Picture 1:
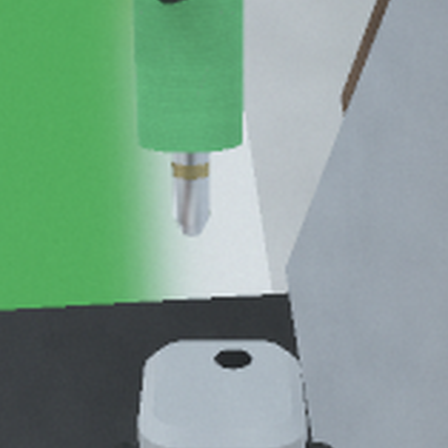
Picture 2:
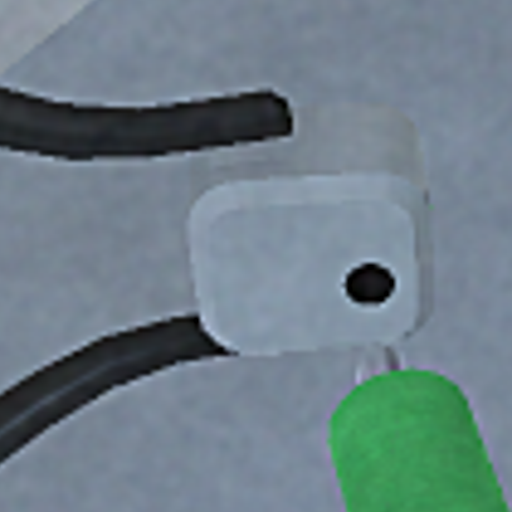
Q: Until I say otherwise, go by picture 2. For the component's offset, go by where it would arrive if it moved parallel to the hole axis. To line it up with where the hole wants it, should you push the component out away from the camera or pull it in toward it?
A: Push out
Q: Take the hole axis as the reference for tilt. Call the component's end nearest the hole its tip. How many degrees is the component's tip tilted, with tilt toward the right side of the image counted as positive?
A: -8°
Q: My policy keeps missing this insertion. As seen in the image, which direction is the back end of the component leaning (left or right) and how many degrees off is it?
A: Right, 8 degrees
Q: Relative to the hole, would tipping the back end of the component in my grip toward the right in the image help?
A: No
